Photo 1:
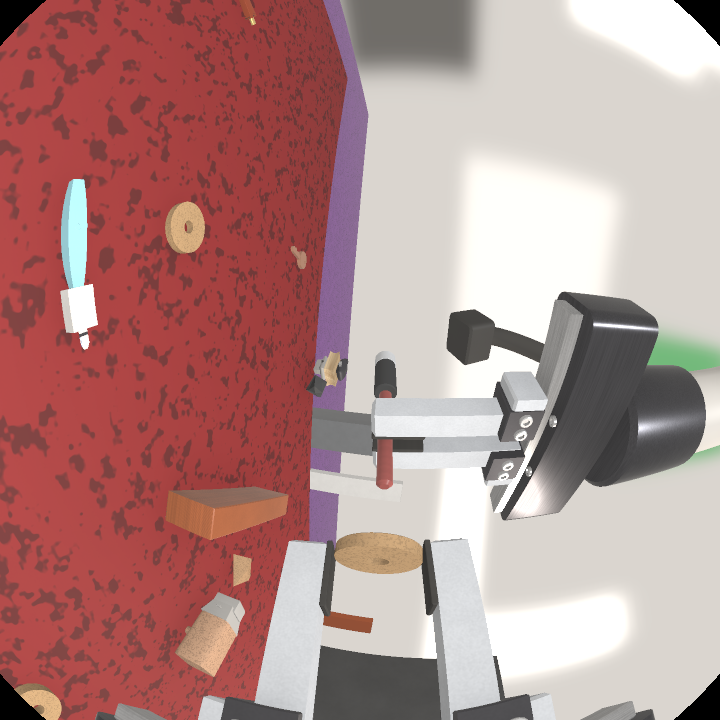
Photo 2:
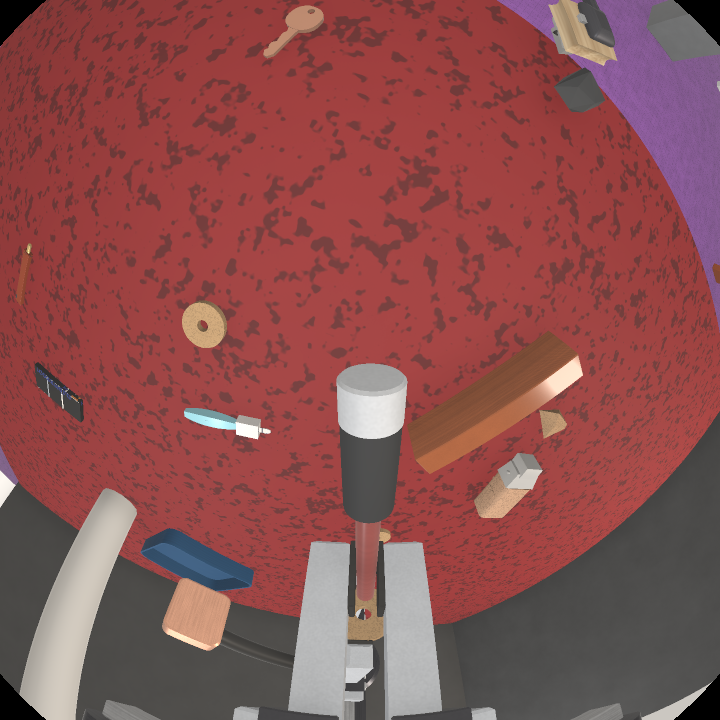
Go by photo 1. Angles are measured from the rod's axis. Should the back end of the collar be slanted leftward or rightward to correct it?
It should be slanted rightward.

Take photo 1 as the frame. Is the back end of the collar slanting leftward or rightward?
It slants leftward.

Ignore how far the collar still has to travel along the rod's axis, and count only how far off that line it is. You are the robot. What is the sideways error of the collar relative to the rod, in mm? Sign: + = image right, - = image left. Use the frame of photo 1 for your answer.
-1.2 mm

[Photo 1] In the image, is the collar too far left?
Yes
